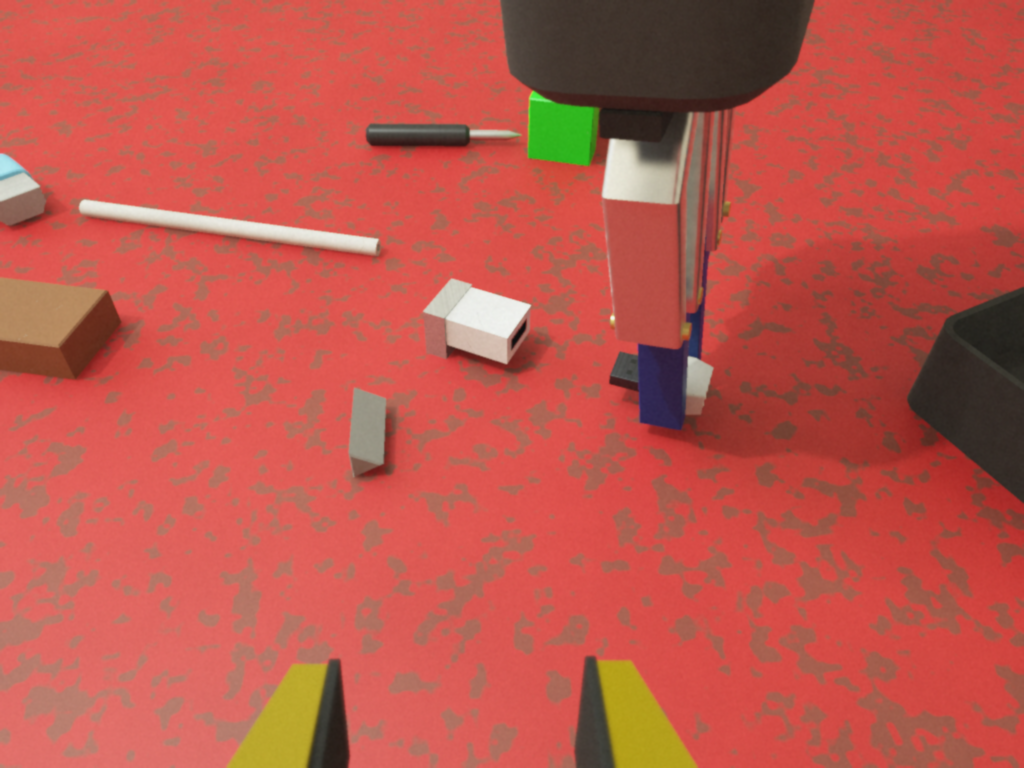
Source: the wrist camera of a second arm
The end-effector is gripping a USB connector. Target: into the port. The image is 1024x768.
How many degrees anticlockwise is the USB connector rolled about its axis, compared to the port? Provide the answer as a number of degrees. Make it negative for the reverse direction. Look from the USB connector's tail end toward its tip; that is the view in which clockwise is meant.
2.6
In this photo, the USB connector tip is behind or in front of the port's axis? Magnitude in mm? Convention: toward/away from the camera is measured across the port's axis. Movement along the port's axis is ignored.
1.1 mm in front
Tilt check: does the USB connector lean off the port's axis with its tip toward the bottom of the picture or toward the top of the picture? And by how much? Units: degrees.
3.3° down
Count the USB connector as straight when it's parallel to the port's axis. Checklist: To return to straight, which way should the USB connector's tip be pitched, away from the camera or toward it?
The tip should be pitched 2.9° away from the camera.
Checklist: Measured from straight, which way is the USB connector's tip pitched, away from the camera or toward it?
The tip is pitched 2.9° toward the camera.
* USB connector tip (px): (614, 367)
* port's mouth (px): (518, 334)
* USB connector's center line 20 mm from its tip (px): (674, 382)
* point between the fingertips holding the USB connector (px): (671, 392)
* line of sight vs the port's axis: 72.4°
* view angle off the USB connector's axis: 82.4°
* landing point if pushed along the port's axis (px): (517, 337)
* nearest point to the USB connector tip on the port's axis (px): (615, 364)
